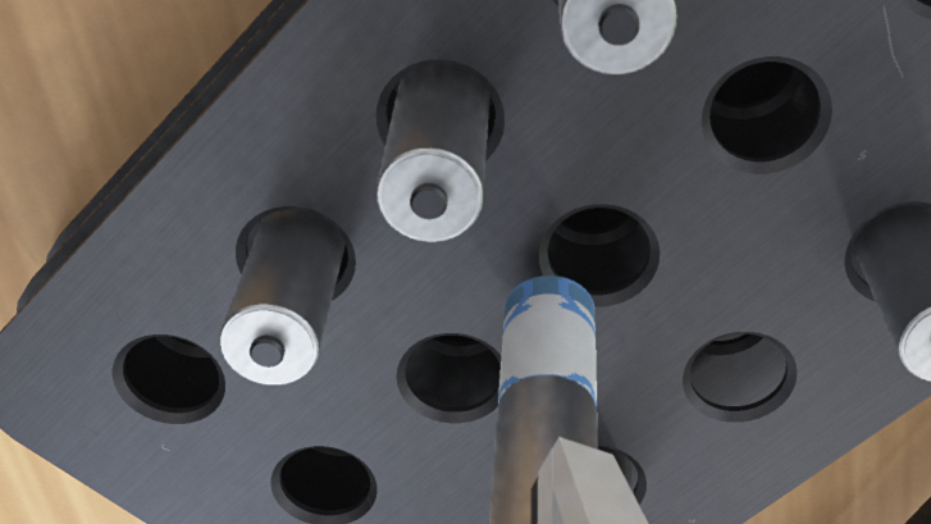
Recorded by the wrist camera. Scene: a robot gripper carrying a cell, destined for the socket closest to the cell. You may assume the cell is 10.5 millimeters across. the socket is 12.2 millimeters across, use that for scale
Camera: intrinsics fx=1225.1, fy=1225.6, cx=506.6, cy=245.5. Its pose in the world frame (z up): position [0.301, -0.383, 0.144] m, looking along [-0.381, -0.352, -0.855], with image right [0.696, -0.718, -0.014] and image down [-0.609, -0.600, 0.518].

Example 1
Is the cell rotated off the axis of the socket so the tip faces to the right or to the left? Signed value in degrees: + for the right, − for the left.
2.1

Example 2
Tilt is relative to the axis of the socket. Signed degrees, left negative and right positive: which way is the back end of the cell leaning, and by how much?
-2.1°

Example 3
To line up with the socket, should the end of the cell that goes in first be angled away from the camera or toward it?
away

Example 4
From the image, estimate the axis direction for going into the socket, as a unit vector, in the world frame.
[0.00, 0.00, -1.00]

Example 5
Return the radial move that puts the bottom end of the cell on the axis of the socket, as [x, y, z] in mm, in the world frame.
[7.4, -0.9, 0.0]

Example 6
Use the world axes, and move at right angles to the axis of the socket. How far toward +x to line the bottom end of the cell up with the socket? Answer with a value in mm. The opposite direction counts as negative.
7.4

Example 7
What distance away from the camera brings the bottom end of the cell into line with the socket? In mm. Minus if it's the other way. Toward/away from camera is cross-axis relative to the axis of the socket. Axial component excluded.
-4.2

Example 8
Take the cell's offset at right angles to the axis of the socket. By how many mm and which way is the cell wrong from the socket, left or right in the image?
6.1 mm left

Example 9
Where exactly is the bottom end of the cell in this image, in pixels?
(549, 309)

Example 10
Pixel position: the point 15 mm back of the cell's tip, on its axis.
(547, 398)

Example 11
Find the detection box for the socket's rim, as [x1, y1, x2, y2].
[548, 212, 651, 299]

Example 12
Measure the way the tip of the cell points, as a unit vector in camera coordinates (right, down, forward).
[0.04, -0.59, 0.80]

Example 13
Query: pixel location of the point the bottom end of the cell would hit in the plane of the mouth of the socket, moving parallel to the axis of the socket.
(549, 289)
